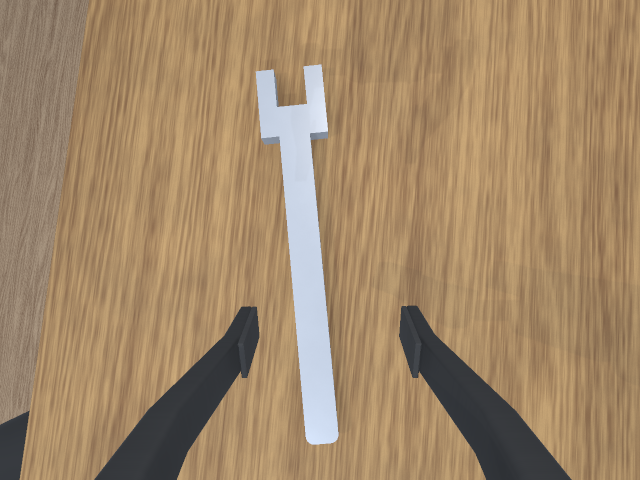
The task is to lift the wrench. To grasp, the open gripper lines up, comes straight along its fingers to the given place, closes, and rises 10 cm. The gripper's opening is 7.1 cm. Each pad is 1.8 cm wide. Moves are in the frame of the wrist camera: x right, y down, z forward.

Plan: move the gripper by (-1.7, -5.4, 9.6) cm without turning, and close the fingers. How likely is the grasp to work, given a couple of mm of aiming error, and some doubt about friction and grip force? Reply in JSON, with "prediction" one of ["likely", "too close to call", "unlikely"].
{"prediction": "likely"}

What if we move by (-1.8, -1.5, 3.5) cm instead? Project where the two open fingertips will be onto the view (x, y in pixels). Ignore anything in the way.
(239, 283) and (356, 283)

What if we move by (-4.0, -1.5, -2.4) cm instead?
(156, 301) and (319, 300)

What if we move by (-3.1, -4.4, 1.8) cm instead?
(209, 234) and (336, 233)

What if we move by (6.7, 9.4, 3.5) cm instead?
(378, 462) and (496, 463)

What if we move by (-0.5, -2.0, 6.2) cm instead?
(267, 271) and (371, 270)

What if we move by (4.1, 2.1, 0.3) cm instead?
(338, 360) and (478, 360)

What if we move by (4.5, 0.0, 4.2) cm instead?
(342, 305) and (456, 305)

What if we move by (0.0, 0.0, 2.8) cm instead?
(267, 310) and (388, 309)
